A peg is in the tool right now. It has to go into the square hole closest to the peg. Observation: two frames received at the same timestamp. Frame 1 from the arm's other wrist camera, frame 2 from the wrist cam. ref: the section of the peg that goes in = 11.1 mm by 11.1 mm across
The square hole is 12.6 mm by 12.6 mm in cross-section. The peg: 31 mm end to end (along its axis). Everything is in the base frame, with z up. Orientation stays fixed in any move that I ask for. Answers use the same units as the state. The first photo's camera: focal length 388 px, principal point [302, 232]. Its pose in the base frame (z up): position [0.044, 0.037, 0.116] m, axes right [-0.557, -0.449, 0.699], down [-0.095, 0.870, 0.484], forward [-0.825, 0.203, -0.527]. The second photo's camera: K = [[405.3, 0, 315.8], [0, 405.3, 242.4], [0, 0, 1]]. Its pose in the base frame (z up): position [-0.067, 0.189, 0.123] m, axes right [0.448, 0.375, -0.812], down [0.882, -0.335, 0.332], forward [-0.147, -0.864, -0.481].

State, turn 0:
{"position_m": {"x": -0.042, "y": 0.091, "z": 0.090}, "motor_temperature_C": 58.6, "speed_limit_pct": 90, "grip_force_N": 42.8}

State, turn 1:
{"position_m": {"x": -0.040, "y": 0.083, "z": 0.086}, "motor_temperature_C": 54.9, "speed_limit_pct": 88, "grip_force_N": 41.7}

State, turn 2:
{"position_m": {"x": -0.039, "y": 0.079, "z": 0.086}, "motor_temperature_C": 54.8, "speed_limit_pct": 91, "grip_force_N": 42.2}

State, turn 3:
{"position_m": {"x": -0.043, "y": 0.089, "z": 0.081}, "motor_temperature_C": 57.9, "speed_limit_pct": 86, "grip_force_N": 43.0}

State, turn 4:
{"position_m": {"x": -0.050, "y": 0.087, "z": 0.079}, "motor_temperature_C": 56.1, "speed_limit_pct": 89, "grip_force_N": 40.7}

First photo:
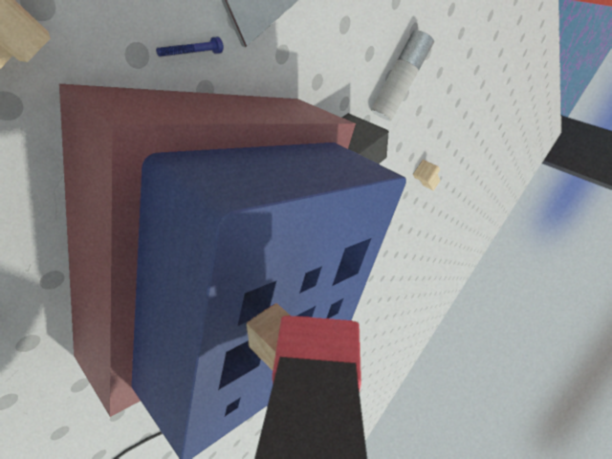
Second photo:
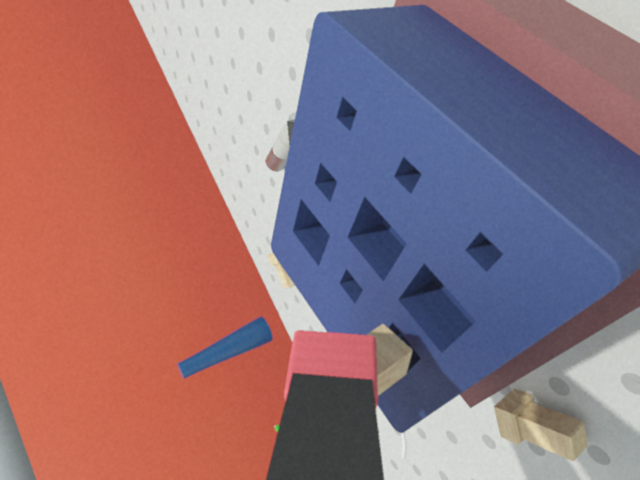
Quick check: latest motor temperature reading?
56.1 C
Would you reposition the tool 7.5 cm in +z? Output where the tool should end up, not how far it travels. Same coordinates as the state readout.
{"x": -0.050, "y": 0.087, "z": 0.154}
